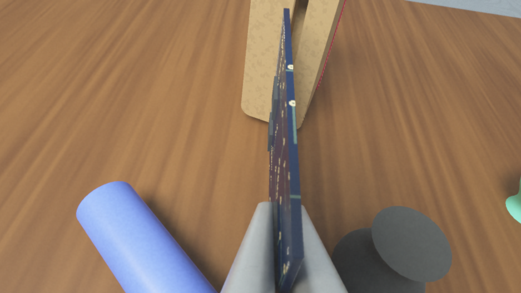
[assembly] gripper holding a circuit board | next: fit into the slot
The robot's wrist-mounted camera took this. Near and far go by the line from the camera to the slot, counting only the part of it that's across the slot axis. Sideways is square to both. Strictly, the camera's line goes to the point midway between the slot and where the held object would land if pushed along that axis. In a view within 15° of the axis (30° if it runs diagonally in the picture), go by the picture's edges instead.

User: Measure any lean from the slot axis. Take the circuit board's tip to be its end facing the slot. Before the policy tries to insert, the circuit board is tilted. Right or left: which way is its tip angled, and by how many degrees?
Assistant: Left, 17 degrees
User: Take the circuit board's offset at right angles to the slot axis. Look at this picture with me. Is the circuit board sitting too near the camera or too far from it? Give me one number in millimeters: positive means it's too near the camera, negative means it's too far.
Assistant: -2.5 mm
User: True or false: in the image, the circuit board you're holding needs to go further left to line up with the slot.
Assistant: False
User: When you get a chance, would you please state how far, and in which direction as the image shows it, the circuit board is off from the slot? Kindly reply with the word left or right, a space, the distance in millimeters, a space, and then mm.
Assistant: left 1.7 mm
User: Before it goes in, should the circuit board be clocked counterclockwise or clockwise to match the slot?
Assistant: clockwise
